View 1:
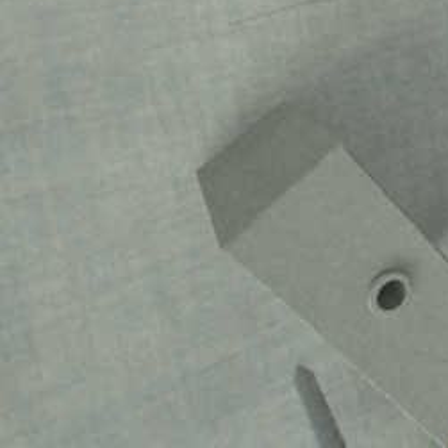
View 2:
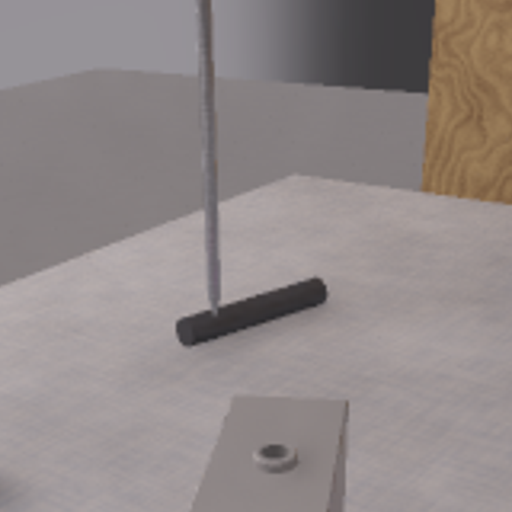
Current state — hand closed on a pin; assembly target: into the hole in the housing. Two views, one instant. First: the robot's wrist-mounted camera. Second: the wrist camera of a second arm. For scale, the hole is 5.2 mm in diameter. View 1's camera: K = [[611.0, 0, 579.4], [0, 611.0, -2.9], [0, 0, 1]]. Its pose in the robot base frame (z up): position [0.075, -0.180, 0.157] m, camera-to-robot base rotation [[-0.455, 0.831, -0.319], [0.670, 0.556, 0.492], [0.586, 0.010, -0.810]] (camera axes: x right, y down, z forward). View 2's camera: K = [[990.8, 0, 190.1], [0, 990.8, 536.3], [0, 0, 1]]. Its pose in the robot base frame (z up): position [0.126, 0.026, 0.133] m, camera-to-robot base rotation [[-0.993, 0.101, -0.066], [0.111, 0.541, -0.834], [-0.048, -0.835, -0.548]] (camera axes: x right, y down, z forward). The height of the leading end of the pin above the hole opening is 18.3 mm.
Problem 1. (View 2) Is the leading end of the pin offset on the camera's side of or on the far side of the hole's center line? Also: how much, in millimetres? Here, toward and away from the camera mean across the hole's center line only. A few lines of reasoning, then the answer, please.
View 2: leading end at [215, 316], hole at [275, 451]
View 1: leading end at [297, 364], hole at [391, 295]
Let g be the gap along the axis, d the offset away from view 2's camera, and s the offset to the right in view 2
s ≈ -9.9 mm
In view 2 it looks 23.6 mm out along the axis: 0.88 g + 0.48 d + 0.02 s = 23.6
In view 1 it looks -2.0 mm out along the axis: 0.52 g - 0.83 d - 0.2 s = -2.0
Solving: g = 18.2 mm, d = 16.2 mm
So: Far side, 16.2 mm
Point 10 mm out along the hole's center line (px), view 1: [412, 320]
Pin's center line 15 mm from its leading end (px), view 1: [326, 431]
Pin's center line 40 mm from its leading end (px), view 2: [205, 64]
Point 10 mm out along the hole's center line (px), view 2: [275, 398]
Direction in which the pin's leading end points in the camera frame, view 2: [0.05, 0.84, 0.55]
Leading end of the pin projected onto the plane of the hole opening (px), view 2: [218, 411]
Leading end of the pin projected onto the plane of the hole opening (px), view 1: [272, 306]
